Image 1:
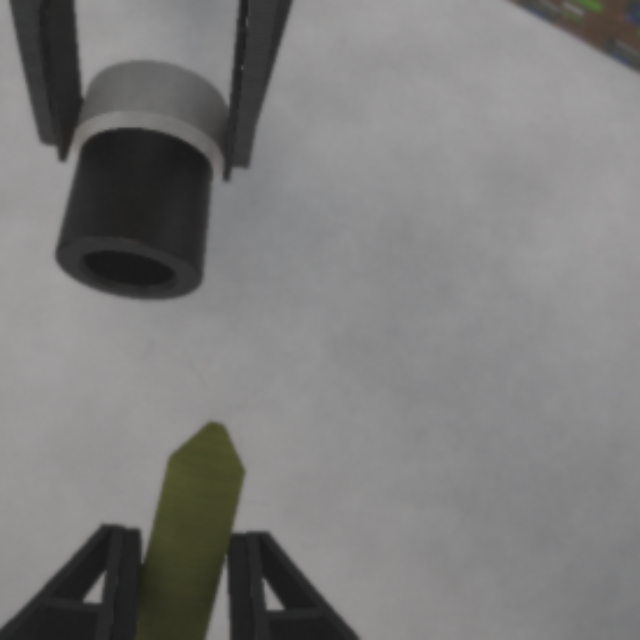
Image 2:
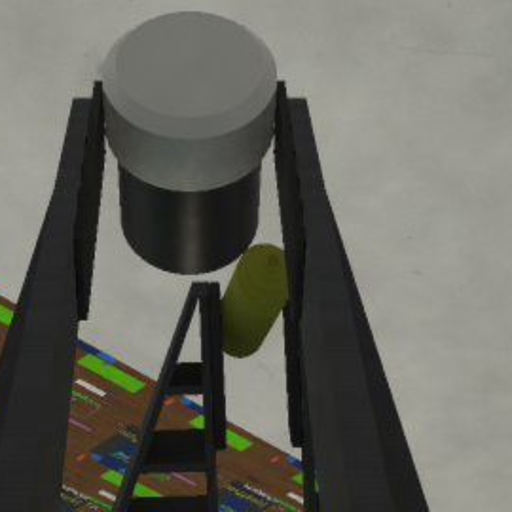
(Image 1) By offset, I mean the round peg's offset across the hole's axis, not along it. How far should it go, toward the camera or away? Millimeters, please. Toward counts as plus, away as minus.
+5.4 mm
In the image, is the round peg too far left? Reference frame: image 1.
No
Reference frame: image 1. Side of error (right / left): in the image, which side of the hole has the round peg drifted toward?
Right
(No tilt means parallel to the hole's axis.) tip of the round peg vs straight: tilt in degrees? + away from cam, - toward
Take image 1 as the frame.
-17°
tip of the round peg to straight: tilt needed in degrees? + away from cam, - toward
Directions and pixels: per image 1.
+17°
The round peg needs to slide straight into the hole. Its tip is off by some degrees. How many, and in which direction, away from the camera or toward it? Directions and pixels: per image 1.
17 degrees, toward the camera.
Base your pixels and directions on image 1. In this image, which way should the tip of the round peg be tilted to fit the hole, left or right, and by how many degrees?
Left, 6 degrees
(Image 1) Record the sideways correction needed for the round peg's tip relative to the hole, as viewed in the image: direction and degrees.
Left, 6°
